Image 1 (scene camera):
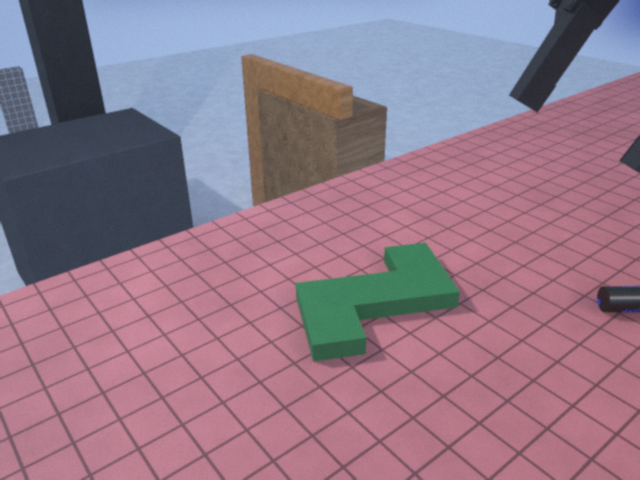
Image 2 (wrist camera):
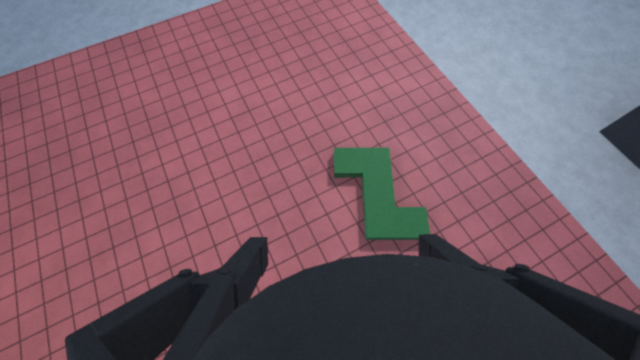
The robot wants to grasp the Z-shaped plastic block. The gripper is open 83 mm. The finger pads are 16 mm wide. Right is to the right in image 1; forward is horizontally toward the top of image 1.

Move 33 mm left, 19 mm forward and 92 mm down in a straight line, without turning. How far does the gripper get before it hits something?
All the way
